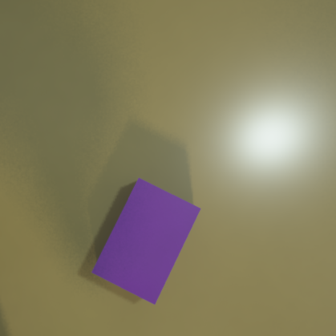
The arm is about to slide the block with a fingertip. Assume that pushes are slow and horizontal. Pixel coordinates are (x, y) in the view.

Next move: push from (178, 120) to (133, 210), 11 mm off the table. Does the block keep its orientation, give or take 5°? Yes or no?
No
